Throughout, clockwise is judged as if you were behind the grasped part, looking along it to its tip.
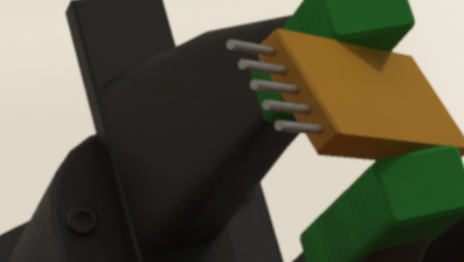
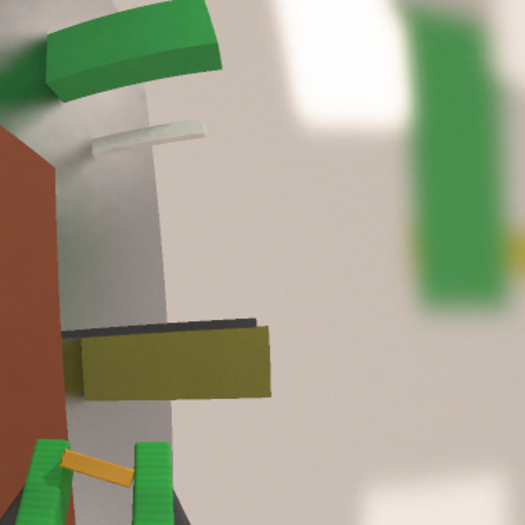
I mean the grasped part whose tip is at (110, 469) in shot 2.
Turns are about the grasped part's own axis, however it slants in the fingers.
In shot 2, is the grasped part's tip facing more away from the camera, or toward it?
away
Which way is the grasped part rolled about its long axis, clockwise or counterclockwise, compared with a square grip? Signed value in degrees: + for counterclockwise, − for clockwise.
-15
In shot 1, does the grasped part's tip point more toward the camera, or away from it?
toward
